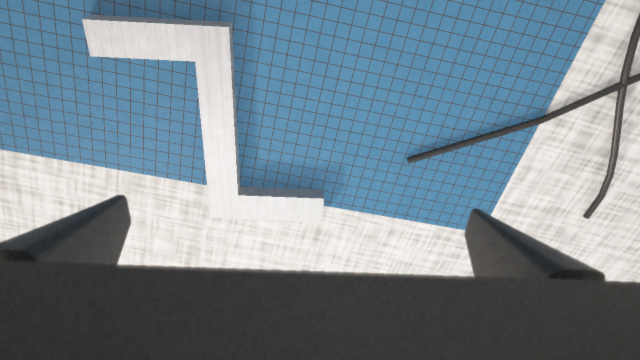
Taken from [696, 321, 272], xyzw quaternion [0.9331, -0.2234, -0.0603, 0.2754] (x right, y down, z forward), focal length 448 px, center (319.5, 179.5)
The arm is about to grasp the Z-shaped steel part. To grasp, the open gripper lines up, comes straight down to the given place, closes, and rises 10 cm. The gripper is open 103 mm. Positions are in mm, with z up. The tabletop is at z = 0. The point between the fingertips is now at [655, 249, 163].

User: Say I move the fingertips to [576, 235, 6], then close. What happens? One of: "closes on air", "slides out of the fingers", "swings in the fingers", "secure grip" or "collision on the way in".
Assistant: secure grip
